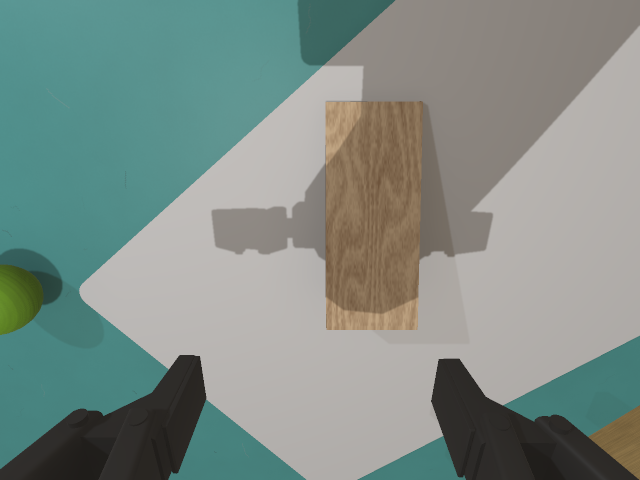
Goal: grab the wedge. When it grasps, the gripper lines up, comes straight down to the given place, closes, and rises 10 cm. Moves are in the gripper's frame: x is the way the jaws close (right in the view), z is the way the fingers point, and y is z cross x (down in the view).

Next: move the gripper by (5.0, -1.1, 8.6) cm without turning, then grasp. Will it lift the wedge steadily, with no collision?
No

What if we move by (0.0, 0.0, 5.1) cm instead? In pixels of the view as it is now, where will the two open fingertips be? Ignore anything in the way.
(238, 295) and (401, 297)

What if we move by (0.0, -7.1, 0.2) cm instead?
(173, 157) and (469, 160)
